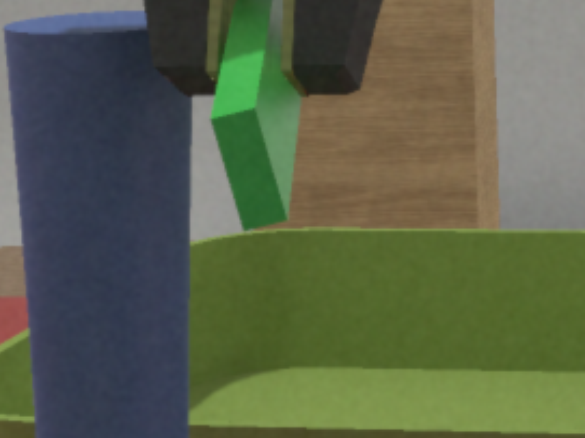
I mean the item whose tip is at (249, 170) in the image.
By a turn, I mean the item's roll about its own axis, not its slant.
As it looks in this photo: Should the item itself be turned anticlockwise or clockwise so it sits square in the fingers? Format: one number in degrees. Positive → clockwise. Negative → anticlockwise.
12
